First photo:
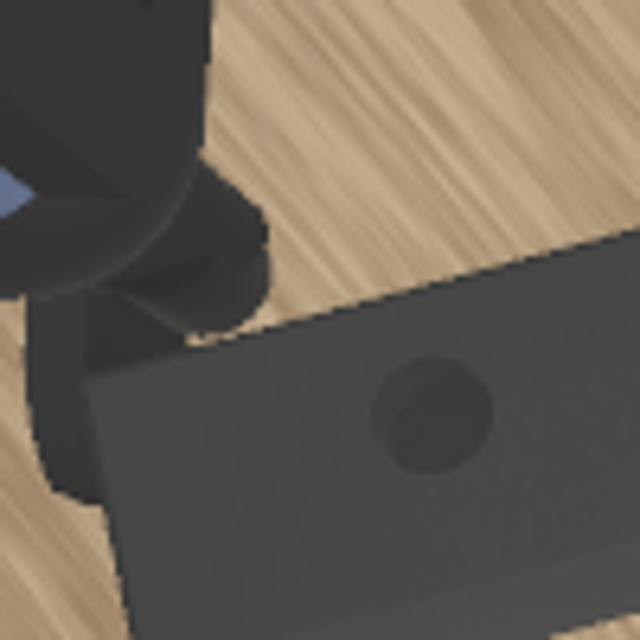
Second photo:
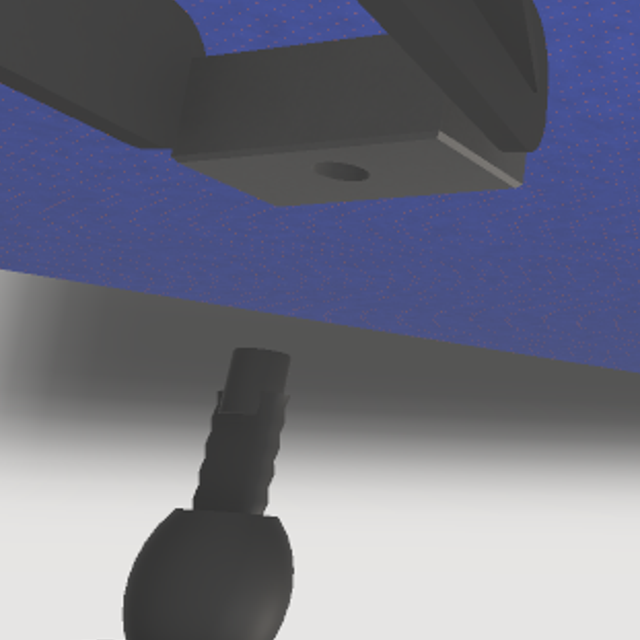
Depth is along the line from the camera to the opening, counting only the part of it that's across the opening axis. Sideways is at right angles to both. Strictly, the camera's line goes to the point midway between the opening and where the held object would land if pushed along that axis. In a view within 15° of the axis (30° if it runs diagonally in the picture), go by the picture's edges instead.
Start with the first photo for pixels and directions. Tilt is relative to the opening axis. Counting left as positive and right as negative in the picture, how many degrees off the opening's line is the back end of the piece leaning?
2.4°

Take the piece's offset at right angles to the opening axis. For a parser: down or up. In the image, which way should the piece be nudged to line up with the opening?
down

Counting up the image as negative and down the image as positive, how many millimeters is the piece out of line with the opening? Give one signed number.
-1.3 mm

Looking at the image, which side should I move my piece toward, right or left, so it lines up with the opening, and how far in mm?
Right, 5.9 mm

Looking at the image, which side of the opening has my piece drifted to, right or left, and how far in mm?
Left, 5.9 mm
